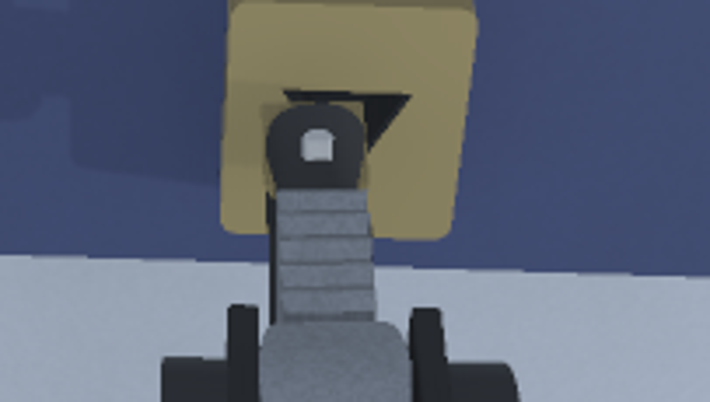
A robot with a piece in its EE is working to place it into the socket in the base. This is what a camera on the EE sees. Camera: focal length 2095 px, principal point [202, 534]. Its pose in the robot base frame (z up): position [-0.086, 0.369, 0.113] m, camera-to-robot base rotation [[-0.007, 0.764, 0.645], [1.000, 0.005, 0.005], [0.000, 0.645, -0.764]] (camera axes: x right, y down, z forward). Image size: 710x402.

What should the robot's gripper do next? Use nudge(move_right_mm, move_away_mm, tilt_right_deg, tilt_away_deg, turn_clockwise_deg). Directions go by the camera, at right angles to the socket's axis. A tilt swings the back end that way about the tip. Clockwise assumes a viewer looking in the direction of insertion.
nudge(2.3, 0.7, 1, -7, 4)

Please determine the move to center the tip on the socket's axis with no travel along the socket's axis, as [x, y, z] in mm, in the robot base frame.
[0.4, 2.4, 0.0]

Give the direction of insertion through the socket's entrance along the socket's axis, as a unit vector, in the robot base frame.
[0.00, 0.00, -1.00]

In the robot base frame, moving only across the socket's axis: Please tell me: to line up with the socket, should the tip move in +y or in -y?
+y

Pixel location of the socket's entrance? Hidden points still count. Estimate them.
[344, 125]

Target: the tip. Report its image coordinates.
[311, 125]

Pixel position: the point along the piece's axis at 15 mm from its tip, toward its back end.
[319, 267]

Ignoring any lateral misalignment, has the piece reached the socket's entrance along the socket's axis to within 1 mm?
yes

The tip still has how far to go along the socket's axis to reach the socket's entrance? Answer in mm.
0.6 mm

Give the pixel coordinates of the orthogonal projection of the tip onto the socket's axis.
[345, 130]

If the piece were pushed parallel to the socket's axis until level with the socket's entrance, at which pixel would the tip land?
[310, 120]

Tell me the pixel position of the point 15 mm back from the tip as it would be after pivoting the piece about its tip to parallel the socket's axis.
[320, 242]
